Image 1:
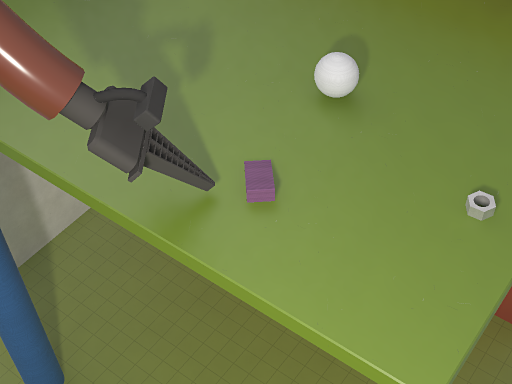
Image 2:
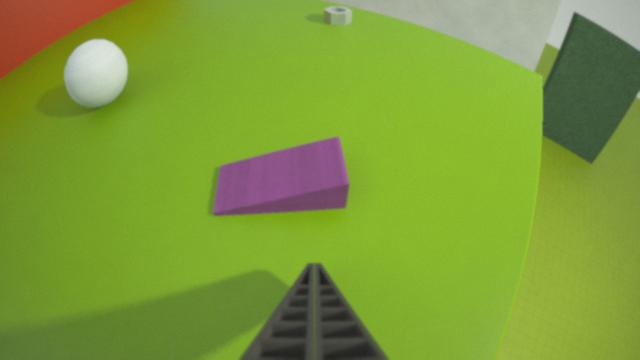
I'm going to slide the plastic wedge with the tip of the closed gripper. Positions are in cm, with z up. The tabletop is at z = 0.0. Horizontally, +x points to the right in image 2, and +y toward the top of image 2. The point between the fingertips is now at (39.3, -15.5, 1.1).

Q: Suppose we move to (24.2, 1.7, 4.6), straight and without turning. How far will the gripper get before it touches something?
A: All the way

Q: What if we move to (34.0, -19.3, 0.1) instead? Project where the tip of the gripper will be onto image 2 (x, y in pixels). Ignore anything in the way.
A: (197, 355)

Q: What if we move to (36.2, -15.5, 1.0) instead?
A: (246, 277)

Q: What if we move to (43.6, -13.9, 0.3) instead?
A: (397, 254)
